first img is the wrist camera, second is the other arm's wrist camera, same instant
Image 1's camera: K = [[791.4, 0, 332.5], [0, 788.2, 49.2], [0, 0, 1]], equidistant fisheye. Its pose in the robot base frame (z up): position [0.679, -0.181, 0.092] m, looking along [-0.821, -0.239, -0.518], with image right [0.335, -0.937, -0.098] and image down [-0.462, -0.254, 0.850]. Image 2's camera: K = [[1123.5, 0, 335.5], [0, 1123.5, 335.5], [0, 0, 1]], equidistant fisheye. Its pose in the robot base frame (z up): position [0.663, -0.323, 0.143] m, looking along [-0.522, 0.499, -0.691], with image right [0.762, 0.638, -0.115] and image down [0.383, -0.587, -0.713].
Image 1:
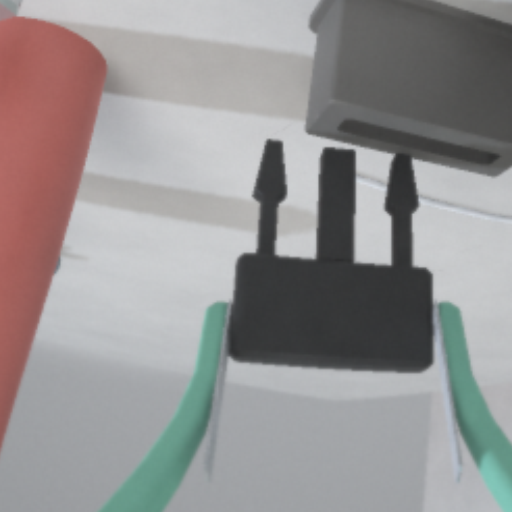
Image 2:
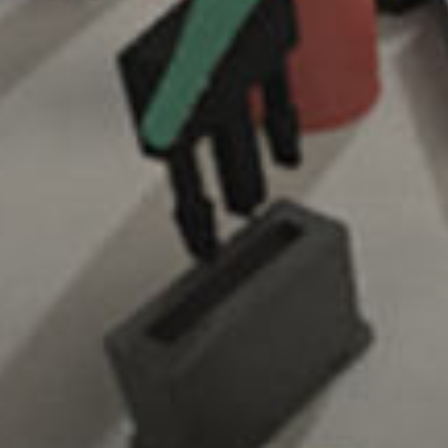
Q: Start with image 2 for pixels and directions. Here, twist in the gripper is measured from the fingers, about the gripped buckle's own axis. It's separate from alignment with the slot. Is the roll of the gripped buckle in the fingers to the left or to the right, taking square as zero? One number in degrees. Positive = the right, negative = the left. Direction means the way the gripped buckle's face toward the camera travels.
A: -11
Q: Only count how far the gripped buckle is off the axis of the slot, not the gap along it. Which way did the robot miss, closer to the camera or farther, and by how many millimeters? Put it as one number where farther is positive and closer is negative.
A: +15 mm
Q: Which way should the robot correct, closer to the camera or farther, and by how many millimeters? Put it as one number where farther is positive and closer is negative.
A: -15 mm
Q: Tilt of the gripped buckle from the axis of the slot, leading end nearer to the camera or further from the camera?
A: Further
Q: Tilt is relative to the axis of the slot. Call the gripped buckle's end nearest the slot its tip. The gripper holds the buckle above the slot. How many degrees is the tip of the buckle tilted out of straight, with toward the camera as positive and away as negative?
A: -5°
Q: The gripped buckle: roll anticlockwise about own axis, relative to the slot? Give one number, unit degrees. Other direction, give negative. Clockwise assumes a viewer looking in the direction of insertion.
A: +9
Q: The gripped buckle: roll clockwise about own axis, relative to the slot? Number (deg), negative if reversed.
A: -9
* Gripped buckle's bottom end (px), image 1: (337, 152)
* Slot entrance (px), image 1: (420, 143)
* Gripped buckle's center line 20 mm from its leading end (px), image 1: (335, 247)
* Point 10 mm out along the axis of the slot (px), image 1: (418, 190)
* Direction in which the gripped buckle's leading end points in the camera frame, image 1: [0.03, -0.83, 0.56]
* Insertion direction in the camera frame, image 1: [0.10, -0.85, 0.52]
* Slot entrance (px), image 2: (228, 279)
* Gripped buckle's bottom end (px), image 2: (247, 207)
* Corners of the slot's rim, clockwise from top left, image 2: (141, 332), (282, 217), (309, 229), (167, 348)
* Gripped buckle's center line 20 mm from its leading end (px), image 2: (228, 115)
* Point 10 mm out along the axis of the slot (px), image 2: (216, 231)
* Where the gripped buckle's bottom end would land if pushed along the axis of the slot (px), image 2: (249, 216)
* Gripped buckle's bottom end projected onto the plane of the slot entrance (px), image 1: (338, 143)
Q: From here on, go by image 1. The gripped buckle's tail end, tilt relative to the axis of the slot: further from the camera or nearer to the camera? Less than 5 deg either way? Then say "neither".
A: neither
